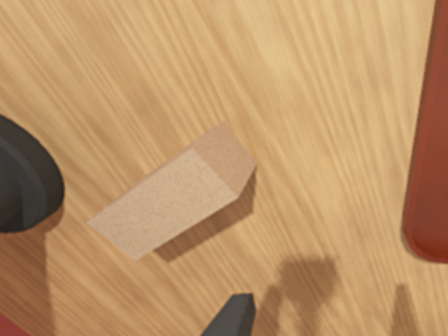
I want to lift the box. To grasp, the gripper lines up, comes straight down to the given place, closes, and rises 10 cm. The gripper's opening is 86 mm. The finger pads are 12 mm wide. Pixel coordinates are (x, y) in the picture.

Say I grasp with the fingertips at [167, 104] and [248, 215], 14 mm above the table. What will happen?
It's held firmly, and lifts cleanly.
